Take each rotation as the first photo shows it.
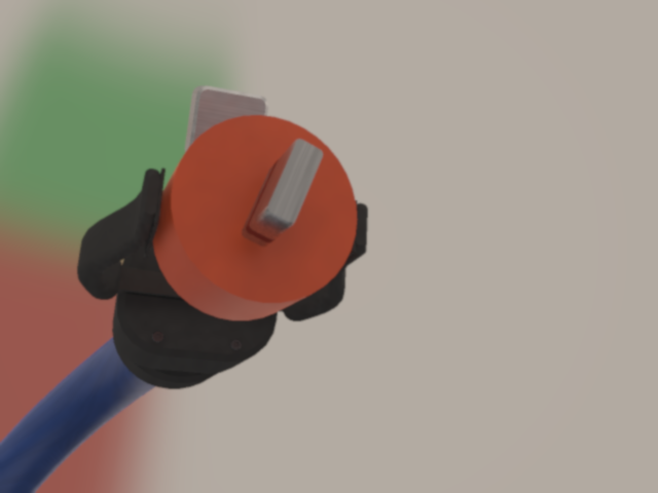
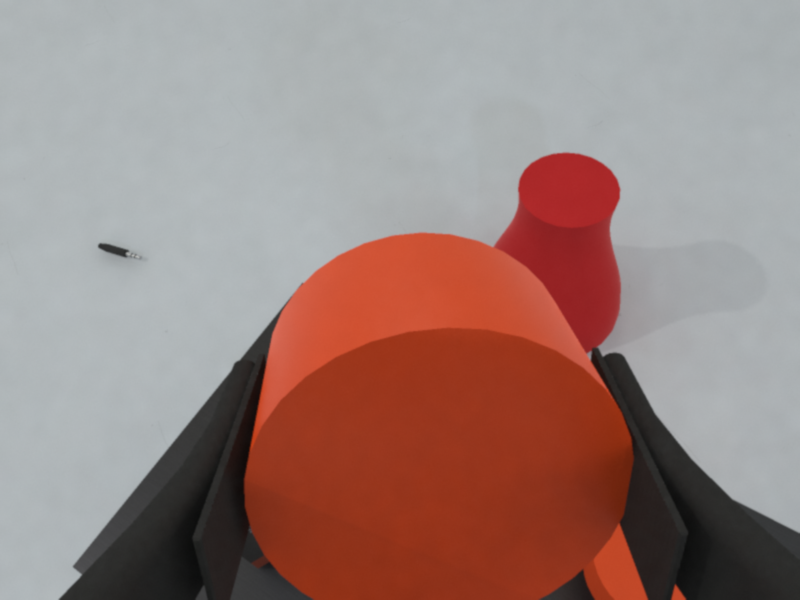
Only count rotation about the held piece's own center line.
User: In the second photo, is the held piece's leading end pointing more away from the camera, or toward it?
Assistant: away
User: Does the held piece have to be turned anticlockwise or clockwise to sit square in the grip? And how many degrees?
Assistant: anticlockwise, 18 deg
